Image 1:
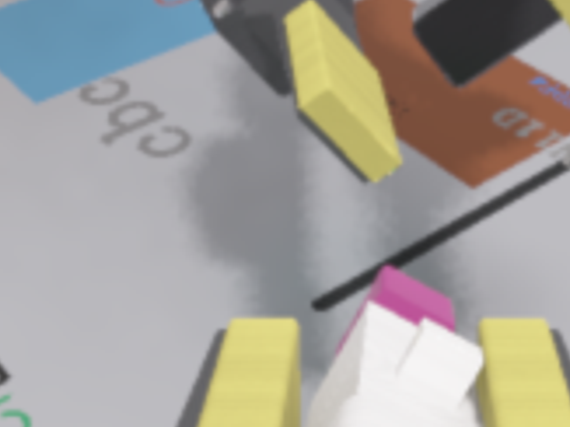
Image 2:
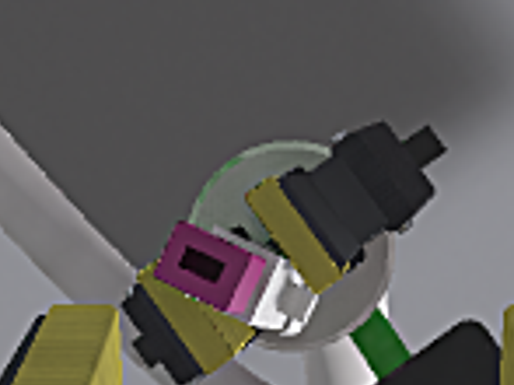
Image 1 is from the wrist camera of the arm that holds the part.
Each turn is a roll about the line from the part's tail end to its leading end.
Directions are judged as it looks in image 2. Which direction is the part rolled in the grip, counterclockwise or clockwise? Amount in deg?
29° counterclockwise

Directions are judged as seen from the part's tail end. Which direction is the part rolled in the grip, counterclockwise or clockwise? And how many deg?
29° clockwise

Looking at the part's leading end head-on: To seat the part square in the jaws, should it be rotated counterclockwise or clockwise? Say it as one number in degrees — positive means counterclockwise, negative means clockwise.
-29

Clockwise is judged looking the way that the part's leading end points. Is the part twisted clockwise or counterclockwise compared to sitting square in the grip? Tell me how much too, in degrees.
29° clockwise
